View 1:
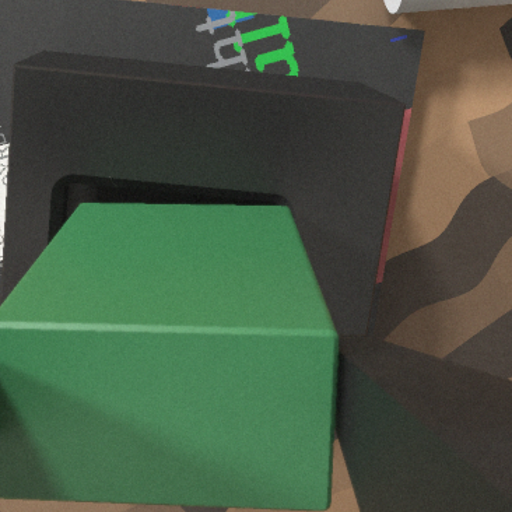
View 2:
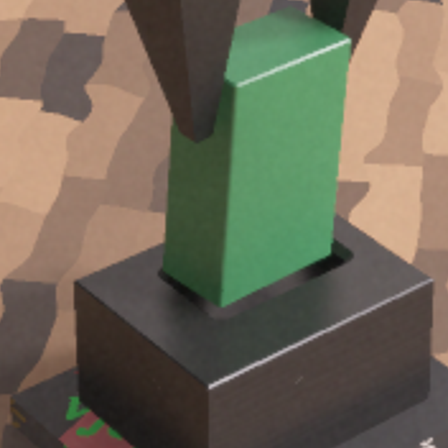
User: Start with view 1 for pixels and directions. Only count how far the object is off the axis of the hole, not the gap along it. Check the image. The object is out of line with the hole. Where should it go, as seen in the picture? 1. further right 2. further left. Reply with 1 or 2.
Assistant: 2
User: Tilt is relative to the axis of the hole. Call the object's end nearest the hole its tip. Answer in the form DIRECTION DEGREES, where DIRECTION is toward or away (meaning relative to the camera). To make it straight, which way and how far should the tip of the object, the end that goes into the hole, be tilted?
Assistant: toward 2.1
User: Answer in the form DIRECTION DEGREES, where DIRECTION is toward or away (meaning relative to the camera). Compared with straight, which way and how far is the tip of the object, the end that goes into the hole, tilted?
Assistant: away 2.1
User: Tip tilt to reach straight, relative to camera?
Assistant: 2.1° toward the camera.
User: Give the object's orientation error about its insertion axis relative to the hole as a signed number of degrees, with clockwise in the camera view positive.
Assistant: -5.7°
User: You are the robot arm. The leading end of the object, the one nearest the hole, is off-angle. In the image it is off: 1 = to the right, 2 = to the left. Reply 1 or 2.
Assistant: 1
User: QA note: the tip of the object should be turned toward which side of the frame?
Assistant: Left
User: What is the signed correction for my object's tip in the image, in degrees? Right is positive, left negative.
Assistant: -3.5°
